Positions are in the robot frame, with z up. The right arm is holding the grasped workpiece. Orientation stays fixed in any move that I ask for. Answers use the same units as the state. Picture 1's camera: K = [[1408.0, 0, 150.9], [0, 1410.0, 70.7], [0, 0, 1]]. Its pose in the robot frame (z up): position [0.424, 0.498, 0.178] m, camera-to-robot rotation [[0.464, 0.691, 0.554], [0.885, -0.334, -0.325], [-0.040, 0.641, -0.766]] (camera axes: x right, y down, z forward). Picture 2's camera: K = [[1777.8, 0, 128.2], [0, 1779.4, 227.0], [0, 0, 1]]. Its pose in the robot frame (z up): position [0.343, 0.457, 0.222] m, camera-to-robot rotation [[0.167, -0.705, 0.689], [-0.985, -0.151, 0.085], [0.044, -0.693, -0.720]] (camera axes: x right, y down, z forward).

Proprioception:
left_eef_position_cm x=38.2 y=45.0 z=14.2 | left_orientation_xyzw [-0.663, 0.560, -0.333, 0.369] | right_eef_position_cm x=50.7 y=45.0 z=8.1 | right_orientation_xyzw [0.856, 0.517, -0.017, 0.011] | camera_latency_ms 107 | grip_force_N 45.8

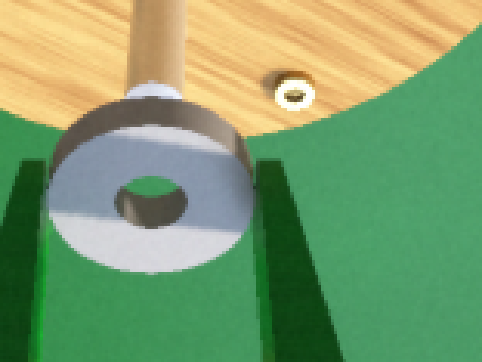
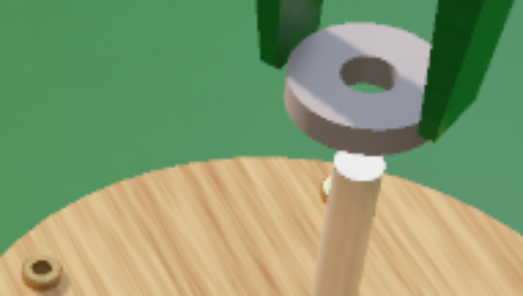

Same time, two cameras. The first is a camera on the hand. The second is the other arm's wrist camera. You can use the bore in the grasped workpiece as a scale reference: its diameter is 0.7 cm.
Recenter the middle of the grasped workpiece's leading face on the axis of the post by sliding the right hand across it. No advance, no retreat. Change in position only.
x=0.1 y=-0.1 z=0.0

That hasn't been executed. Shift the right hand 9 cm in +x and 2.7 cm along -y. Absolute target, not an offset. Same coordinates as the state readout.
x=59.7 y=42.3 z=8.1
